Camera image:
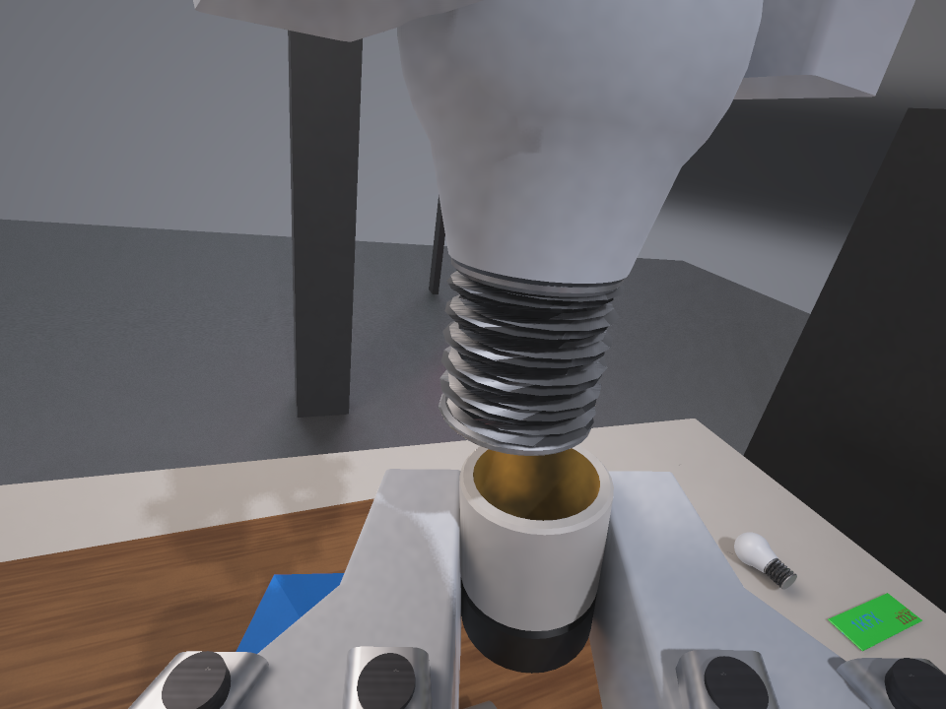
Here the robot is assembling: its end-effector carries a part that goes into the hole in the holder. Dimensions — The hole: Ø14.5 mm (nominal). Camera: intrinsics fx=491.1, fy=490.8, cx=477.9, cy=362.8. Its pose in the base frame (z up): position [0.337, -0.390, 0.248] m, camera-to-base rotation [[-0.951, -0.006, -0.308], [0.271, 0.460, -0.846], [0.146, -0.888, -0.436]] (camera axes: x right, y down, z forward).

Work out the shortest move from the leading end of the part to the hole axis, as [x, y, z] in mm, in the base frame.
[-5.3, -6.3, 0.5]
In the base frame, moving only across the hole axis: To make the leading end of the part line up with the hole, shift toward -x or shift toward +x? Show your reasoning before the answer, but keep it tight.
Move to the right ≈ 2.5 mm, along [-0.91, 0.39, 0.14]
Move further from the camera ≈ 7.9 mm, along [-0.39, -0.92, 0.02]
x: 2.5 × -0.91 + 7.9 × -0.39 = -5.4 mm
=> -x
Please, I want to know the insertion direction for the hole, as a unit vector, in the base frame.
[-0.13, 0.04, -0.99]
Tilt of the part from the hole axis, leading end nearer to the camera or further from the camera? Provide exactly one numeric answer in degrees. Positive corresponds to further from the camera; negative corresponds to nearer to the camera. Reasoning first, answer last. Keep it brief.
Leading end at (515, 414)
20 mm back along its center line: (549, 177)
If it were straight, that would be at (526, 177)
The difference has a component of 1.5 px further from the camera
At about 1.42 px/mm, that's 1.5 / 1.42 = 1.1 mm
Its tail end leans asin(1.1 / 20) = 3° that way, so its leading end points nearer to the camera
=> -3
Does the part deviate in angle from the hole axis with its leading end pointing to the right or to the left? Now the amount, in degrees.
5 deg left
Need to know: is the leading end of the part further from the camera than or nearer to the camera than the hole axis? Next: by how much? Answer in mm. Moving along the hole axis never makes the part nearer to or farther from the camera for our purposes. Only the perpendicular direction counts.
7.9 mm nearer
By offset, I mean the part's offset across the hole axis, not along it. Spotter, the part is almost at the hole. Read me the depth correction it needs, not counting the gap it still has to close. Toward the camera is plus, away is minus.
-7.9 mm
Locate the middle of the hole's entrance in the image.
(535, 474)
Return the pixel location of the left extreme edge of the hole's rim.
(473, 469)
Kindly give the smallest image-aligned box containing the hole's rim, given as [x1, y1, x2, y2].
[473, 438, 599, 520]
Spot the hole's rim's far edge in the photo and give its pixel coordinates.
(537, 438)
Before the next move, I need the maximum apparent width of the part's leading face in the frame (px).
151
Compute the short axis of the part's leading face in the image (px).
74
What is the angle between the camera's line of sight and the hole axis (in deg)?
51
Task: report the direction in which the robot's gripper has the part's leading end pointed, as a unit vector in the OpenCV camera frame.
[-0.09, 0.91, 0.40]
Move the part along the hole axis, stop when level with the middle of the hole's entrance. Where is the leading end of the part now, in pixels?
(509, 522)
